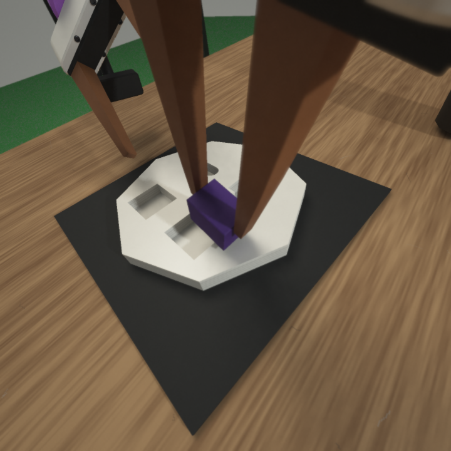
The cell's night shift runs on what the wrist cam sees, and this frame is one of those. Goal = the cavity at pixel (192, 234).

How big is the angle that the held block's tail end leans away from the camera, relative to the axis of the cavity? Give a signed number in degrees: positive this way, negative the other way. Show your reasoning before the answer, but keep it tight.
If it were straight, the held block would be seen about 41° from end-on
It's seen about 26° from end-on
Its tail end leans 41 - 26 = 15° toward the camera, so its lower end points away from the camera
Answer: -15

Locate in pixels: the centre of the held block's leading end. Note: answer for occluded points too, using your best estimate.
(219, 224)

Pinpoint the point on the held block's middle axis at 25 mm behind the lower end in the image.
(219, 206)

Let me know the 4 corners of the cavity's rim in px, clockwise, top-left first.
(164, 232), (191, 212), (222, 235), (194, 260)

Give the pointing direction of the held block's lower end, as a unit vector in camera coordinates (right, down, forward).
[-0.03, 0.43, 0.90]

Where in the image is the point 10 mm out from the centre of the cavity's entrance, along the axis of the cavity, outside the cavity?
(189, 225)

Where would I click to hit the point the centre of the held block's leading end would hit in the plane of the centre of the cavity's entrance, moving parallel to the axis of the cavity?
(220, 231)

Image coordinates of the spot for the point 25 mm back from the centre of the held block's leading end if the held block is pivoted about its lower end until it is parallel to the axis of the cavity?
(213, 199)

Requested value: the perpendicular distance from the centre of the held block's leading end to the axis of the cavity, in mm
21.7 mm
